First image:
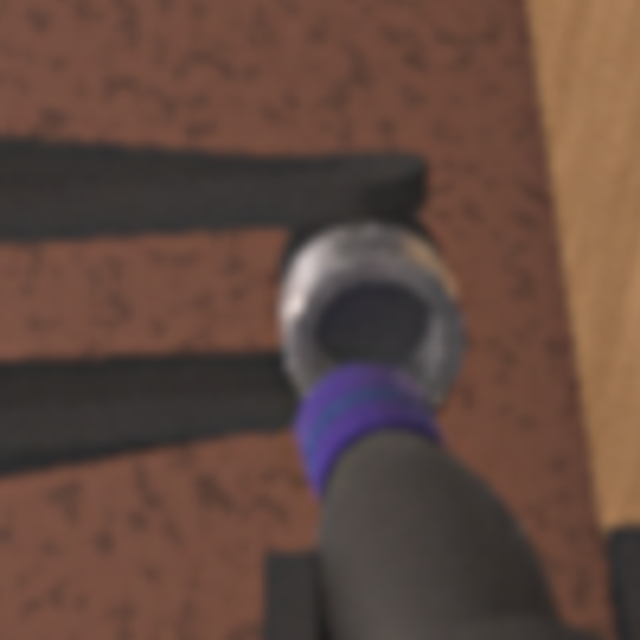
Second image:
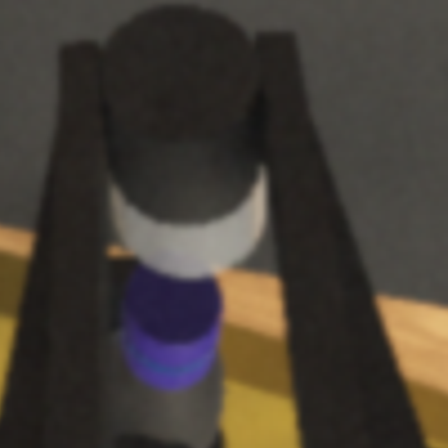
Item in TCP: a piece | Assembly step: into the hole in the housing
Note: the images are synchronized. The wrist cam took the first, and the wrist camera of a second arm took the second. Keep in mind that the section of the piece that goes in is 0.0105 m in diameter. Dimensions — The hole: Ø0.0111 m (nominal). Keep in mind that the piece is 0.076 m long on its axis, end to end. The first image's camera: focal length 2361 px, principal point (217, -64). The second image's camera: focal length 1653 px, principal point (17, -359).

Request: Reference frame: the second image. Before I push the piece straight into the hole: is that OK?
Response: Not yet. Tilt the piece's back end 5° to the right and 6° toward the viewer, pivoting on its tip. Shift the piece 2 mm to the right and 2 mm away from the viewer. Then guide it straight in.
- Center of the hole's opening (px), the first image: (376, 342)
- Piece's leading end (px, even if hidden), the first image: (363, 424)
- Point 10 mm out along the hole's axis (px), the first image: (384, 379)
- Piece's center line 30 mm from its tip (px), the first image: (441, 610)
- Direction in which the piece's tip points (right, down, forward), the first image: [-0.11, -0.21, 0.97]
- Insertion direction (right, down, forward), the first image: [0.00, -0.12, 0.99]
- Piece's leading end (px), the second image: (174, 297)
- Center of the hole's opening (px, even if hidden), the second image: (188, 208)
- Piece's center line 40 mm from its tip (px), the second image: (155, 427)
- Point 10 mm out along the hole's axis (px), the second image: (192, 259)
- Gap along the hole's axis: 14 mm
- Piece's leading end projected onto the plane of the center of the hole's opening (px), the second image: (168, 229)
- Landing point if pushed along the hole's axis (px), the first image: (353, 369)
